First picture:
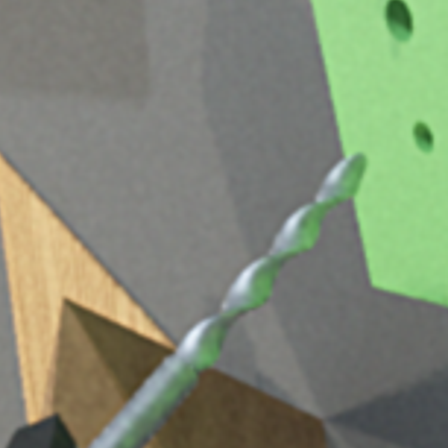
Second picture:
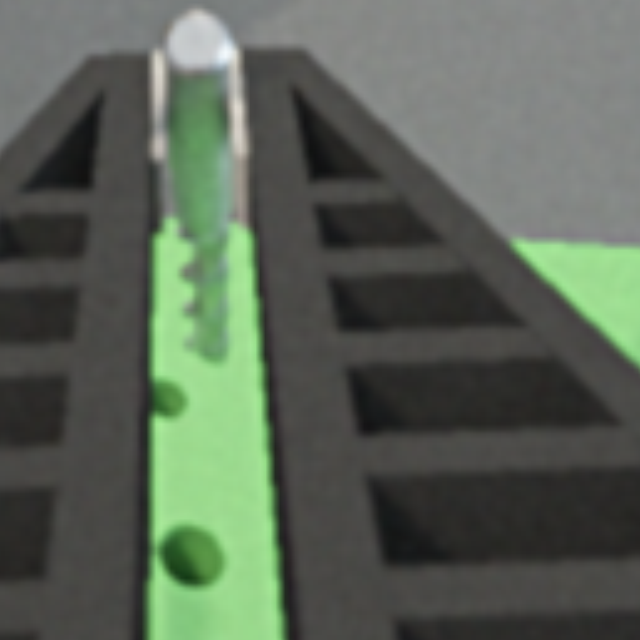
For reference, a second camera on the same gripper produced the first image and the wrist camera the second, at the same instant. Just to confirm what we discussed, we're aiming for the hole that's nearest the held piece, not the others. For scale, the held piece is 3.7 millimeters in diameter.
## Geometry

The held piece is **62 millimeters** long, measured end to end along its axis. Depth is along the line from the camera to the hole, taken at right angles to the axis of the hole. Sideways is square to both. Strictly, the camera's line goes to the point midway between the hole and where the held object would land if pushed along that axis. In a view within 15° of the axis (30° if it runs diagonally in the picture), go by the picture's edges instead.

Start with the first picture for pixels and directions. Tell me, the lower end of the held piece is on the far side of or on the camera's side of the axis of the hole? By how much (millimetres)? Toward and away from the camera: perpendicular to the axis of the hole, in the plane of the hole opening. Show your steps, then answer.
The first picture: leading end at (360, 163), hole at (423, 137)
The second picture: leading end at (206, 349), hole at (165, 398)
Let g be the gap along the axis, d the offset away from the first picture's camera, and s the offset downward in the first picture
s ≈ 0.7 mm
In the first picture it looks 7.4 mm out along the axis: 0.84 g + 0.54 d = 7.4
In the second picture it looks 1.3 mm across the axis (right is positive): -0.66 d - 0.75 s = 1.3
Solving: g = 10.6 mm, d = -2.8 mm
Answer: 2.8 mm to the camera's side

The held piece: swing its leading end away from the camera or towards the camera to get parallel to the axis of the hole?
Towards

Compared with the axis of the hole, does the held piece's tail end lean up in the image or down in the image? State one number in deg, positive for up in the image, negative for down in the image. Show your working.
Leading end at (360, 163)
30 mm back along its center line: (208, 340)
If it were straight, that would be at (114, 239)
The difference has a component of 120.8 px down in the image
At about 10.19 px/mm, that's 120.8 / 10.19 = 11.9 mm
Its tail end leans asin(11.9 / 30) = 23° that way, so its leading end points up in the image
Answer: -23
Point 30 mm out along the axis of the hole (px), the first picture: (193, 207)
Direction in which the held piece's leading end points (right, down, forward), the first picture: [0.60, -0.53, 0.61]
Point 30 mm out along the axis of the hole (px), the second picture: (276, 154)
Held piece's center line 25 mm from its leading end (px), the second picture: (203, 251)
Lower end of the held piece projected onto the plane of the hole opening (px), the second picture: (168, 430)
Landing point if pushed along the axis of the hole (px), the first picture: (438, 139)
